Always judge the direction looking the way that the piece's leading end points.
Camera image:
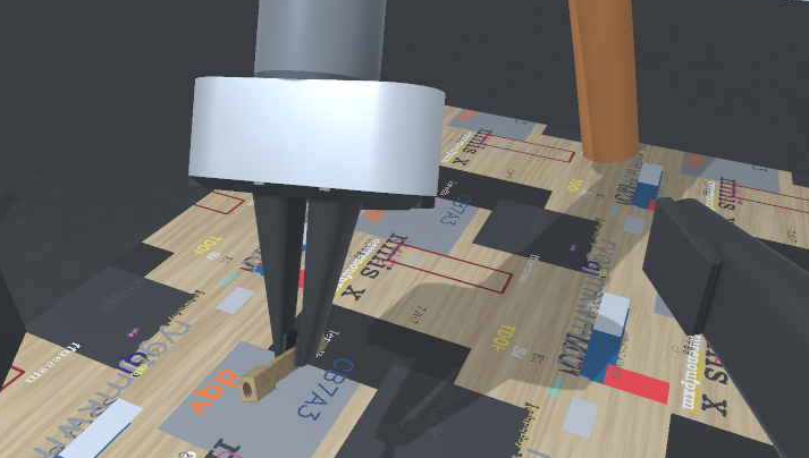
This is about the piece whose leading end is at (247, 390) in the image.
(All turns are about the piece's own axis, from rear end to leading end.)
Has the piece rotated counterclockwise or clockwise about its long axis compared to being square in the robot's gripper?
Clockwise
